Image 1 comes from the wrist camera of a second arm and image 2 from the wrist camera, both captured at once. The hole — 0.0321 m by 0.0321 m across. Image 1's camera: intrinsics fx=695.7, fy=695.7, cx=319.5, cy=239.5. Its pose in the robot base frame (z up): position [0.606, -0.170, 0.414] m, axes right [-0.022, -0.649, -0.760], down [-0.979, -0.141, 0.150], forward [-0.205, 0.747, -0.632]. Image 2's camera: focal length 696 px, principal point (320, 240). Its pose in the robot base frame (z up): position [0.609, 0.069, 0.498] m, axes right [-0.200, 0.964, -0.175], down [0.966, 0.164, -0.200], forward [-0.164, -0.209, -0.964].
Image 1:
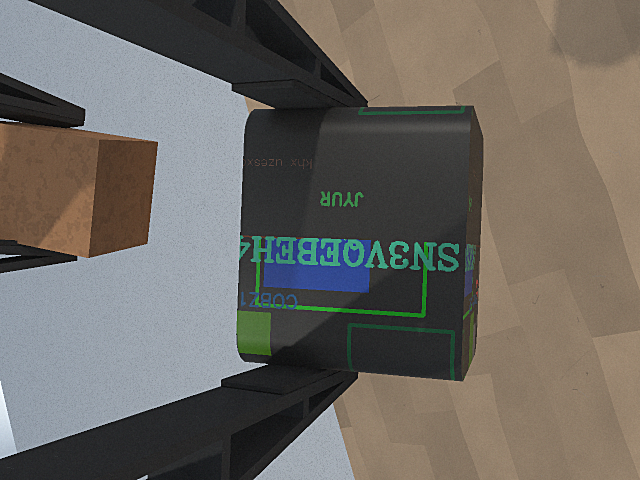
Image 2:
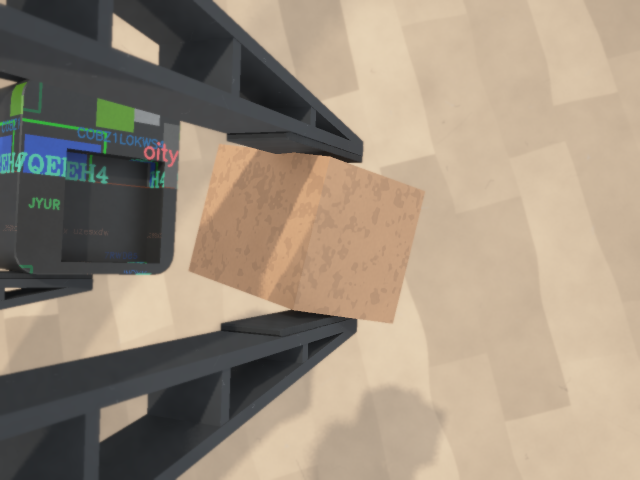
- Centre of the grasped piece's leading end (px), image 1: (125, 196)
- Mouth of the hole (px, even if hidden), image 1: (286, 206)
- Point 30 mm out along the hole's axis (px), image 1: (176, 203)
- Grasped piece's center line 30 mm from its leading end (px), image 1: (34, 179)
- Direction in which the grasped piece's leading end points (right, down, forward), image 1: [0.96, 0.18, -0.24]
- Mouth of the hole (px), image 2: (115, 208)
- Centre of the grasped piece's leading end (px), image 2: (254, 219)
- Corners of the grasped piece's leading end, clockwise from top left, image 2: (219, 143), (312, 174), (285, 287), (188, 271)
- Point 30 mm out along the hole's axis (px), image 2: (172, 208)
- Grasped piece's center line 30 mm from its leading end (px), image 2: (333, 239)
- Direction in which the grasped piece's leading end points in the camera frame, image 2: [-0.67, -0.16, 0.73]
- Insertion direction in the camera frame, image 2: [-0.71, -0.03, 0.71]
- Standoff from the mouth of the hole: 51.8 mm
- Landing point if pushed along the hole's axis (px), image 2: (146, 218)
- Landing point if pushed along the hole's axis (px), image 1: (299, 199)

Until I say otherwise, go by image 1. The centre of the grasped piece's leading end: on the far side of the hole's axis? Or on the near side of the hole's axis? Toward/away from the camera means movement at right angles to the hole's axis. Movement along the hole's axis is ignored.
Far side

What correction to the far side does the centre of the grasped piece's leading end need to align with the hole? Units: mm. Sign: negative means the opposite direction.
-10.7

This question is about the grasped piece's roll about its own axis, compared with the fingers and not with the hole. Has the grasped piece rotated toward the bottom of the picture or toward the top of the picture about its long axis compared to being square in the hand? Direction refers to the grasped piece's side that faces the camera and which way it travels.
Down

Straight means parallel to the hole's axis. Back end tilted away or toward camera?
toward

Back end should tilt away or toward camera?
away

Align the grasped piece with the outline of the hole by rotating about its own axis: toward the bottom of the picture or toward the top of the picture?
Up

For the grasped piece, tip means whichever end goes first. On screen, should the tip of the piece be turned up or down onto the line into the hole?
up

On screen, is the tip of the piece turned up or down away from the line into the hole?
down

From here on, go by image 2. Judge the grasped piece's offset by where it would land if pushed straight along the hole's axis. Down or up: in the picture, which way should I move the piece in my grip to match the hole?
up

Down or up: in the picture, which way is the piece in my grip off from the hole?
down
